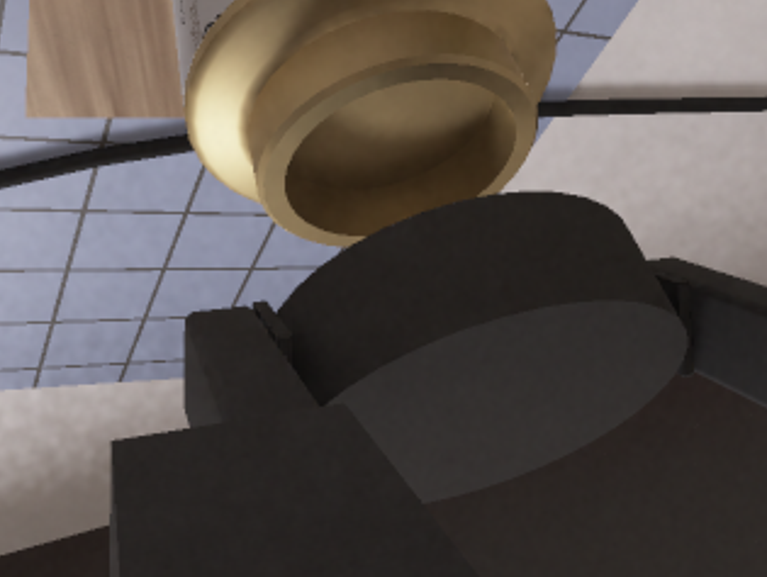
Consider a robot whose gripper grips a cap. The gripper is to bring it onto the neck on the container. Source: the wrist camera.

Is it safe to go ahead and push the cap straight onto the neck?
Yes. It's lined up and straight, so slide it straight on.
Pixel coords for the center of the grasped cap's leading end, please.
(453,309)
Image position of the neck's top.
(403,164)
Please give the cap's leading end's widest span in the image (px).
386 px
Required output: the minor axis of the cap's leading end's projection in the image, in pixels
178 px
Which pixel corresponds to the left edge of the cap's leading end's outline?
(273,375)
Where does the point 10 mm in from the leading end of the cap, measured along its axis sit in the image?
(475,371)
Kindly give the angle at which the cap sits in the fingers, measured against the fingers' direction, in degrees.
45°
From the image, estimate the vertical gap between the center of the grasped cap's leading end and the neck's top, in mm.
29.4 mm
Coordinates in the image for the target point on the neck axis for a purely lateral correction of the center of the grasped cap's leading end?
(454,309)
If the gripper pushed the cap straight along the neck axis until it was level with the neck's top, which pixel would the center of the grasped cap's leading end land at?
(402,164)
